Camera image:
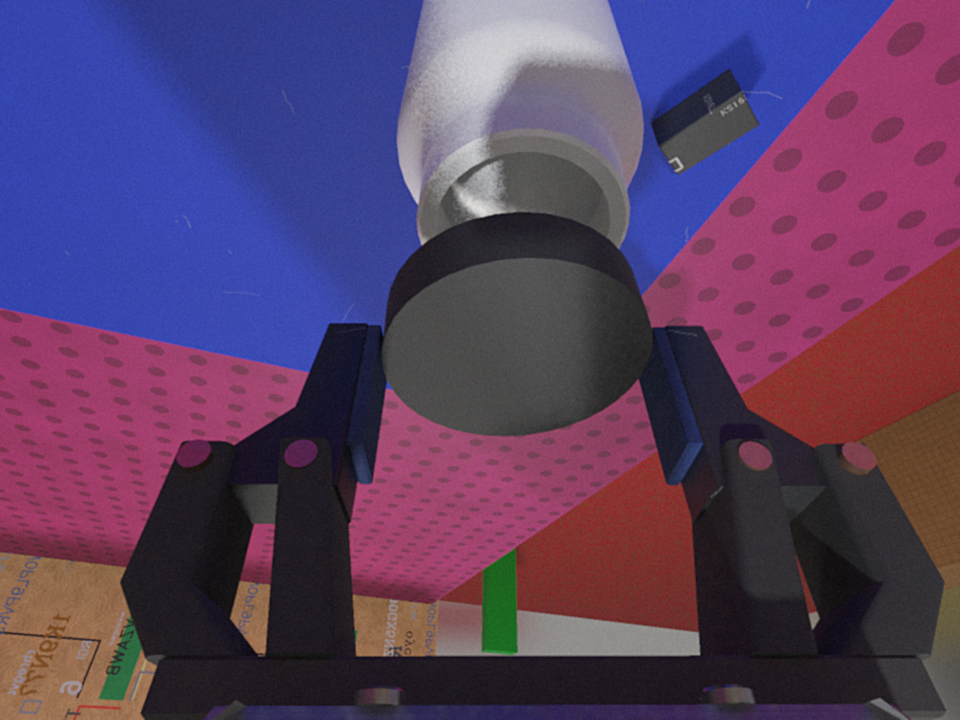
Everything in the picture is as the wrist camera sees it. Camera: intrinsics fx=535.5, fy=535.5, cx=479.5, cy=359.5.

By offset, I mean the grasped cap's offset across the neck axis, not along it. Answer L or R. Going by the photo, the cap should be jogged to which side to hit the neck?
R
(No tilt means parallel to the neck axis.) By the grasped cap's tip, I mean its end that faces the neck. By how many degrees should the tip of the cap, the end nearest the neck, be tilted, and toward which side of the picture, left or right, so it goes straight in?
4° to the right
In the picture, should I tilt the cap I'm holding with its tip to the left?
No
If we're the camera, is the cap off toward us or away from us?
away from us
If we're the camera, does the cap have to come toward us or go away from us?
toward us
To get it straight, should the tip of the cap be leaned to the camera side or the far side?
Lean it 3° to the camera side.
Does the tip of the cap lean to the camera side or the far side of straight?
It leans to the far side, by 3°.
